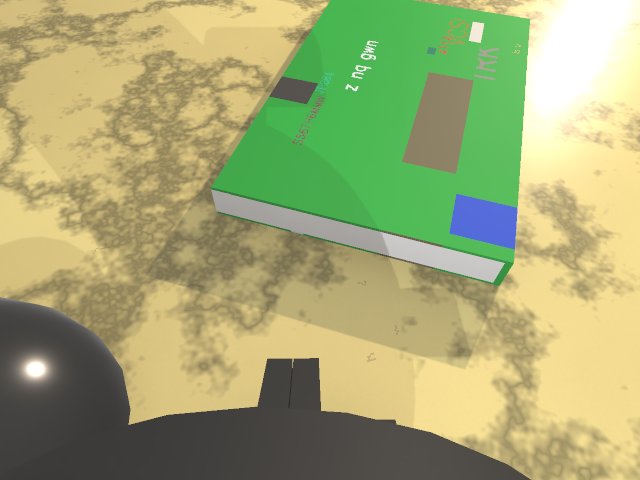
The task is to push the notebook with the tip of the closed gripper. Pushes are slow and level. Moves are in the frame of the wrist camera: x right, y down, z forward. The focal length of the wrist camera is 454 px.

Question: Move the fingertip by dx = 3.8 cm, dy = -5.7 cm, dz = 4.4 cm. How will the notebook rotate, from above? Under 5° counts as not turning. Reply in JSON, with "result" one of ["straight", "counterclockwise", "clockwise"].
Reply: {"result": "counterclockwise"}

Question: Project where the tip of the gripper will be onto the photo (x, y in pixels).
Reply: (417, 176)

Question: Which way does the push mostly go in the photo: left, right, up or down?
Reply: up

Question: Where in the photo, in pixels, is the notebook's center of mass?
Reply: (398, 100)

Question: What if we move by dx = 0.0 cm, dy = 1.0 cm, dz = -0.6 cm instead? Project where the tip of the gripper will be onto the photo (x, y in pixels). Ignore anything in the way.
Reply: (292, 456)
